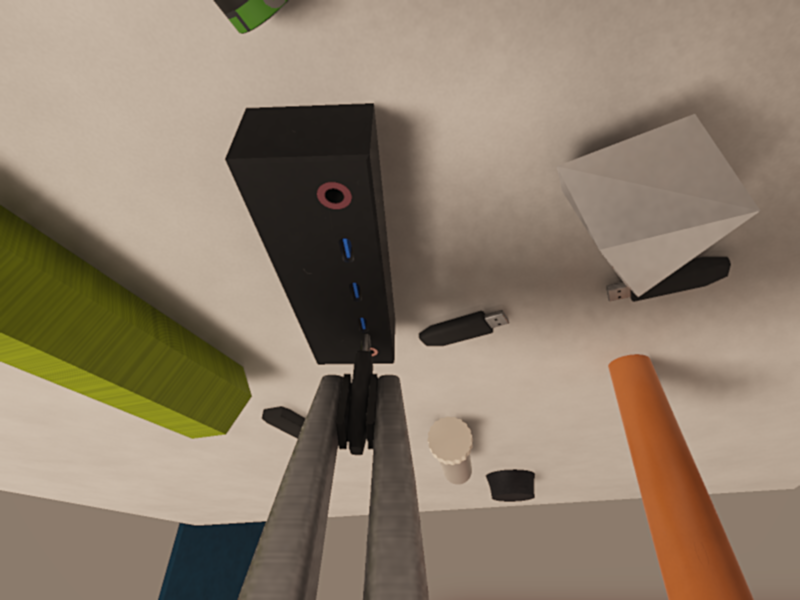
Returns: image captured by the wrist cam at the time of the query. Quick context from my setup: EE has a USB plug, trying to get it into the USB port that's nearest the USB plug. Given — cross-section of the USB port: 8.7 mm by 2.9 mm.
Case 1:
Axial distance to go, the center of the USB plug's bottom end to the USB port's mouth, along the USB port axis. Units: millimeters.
2 mm
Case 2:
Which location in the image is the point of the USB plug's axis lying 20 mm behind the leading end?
(360, 399)
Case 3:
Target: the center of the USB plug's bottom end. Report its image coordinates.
(366, 339)
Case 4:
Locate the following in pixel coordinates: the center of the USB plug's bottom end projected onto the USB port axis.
(362, 330)
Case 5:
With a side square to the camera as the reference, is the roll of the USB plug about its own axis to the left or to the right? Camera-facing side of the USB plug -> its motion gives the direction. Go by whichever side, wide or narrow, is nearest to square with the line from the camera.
left
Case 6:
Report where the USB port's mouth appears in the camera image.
(362, 325)
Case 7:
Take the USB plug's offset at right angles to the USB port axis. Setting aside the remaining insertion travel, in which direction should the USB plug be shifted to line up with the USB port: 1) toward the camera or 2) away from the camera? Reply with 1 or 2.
1
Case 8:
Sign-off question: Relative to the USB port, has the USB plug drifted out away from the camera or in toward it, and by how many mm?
Out away from the camera, 5 mm
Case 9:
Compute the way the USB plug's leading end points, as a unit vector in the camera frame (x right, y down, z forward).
[0.04, -0.82, 0.57]
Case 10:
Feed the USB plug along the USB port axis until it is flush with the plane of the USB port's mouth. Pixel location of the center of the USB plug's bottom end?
(366, 334)
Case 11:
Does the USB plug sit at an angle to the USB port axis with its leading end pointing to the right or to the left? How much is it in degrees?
1° right
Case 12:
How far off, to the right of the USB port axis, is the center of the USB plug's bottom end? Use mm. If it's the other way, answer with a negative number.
1
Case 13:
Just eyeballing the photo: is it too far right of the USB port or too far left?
It's too far right.
